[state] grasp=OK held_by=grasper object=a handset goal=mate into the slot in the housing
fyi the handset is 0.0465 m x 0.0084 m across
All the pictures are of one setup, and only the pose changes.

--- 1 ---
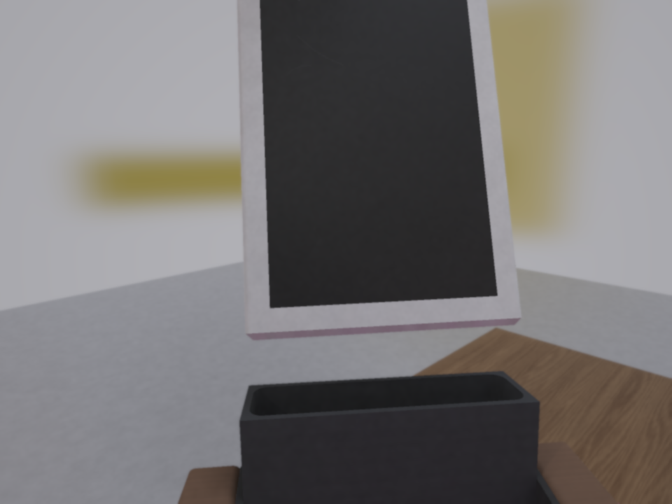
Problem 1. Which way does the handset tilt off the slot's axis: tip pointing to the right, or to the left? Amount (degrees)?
right, 4 deg

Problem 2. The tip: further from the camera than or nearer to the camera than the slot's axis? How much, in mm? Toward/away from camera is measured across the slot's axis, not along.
nearer, 3 mm

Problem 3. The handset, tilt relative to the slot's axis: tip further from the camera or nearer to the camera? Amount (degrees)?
nearer, 14 deg
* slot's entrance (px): [386, 393]
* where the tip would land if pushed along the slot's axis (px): [383, 401]

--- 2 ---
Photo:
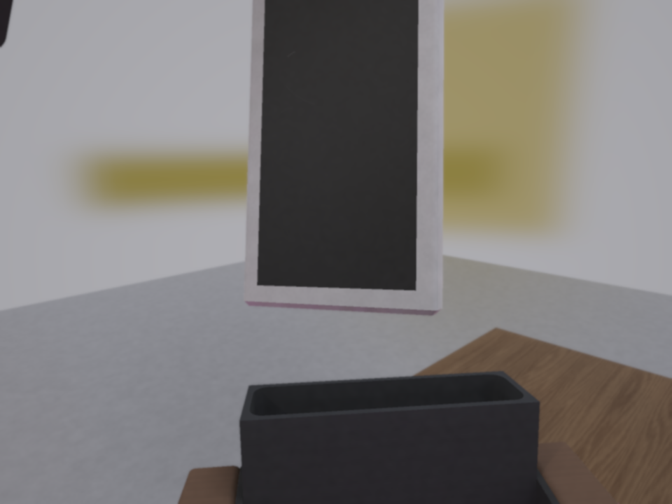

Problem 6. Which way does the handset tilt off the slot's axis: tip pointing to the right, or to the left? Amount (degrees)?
left, 2 deg

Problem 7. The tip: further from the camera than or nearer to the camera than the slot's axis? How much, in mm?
further, 20 mm

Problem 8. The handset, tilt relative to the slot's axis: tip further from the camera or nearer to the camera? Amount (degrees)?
nearer, 10 deg
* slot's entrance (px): [386, 393]
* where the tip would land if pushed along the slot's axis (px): [338, 353]

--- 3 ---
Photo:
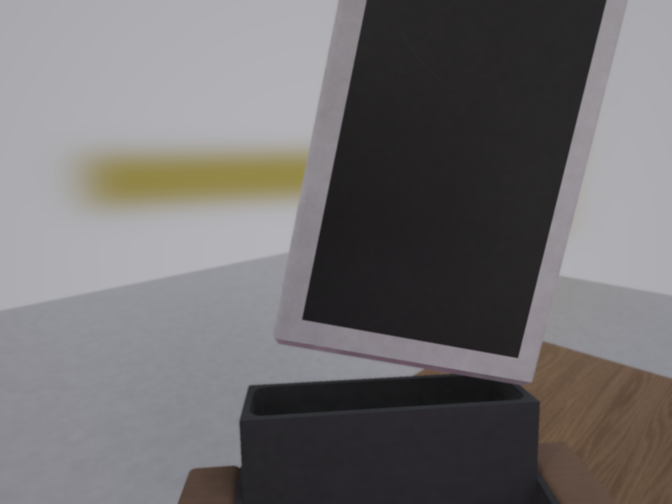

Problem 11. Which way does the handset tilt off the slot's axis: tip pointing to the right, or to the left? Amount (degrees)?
left, 12 deg

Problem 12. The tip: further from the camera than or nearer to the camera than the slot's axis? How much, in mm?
nearer, 1 mm

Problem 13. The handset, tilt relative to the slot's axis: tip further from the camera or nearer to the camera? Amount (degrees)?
nearer, 4 deg
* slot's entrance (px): [386, 393]
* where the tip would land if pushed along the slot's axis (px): [400, 396]
